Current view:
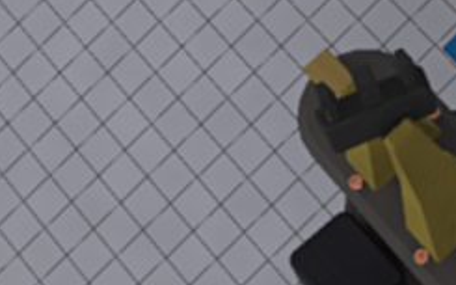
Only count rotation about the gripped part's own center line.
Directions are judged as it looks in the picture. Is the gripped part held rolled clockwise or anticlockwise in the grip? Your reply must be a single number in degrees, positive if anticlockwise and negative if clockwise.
-19
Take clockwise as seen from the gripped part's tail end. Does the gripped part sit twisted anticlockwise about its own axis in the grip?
yes
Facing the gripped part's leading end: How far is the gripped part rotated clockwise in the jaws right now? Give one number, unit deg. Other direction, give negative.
19
